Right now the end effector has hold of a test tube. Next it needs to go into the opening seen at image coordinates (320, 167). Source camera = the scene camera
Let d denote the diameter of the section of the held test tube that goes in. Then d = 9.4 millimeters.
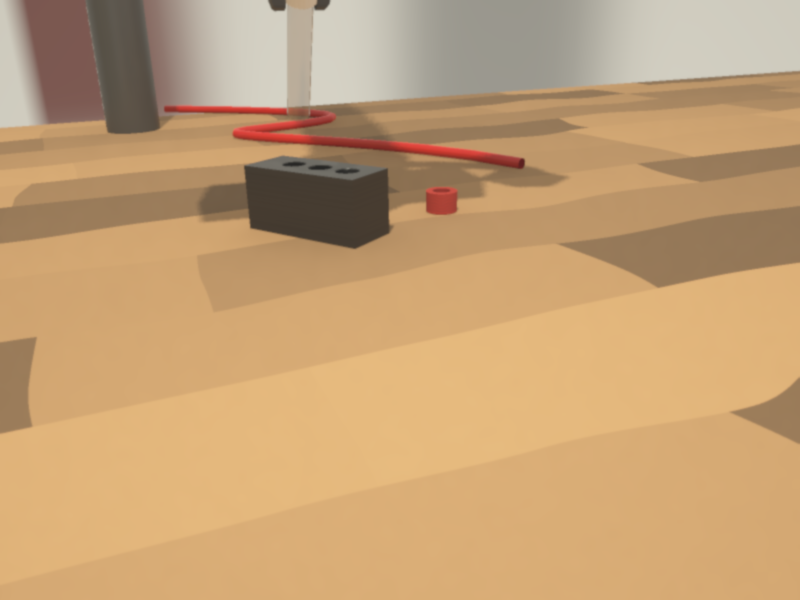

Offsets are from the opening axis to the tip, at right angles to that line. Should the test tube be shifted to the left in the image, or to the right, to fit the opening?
It should be shifted to the right.

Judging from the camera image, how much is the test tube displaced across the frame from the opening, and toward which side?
7.7 mm toward the left

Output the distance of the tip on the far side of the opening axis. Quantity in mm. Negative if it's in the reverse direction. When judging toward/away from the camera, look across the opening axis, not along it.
-1.4

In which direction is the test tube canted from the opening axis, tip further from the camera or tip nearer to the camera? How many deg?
further, 33°

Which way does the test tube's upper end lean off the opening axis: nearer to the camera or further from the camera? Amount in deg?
nearer, 33°

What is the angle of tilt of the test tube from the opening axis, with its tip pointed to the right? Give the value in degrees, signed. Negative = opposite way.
-4

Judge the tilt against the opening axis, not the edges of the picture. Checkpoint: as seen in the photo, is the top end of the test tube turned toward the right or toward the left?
right

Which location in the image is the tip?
x=298, y=114

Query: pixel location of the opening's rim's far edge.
x=319, y=165

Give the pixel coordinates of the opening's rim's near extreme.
x=320, y=169

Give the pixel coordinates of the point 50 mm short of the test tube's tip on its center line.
x=300, y=6

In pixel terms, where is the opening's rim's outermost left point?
x=308, y=167

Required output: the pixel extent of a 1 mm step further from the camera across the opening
0.5

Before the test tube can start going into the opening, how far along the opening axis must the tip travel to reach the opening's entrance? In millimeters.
22.8 mm

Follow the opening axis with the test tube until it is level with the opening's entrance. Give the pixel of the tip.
x=302, y=168
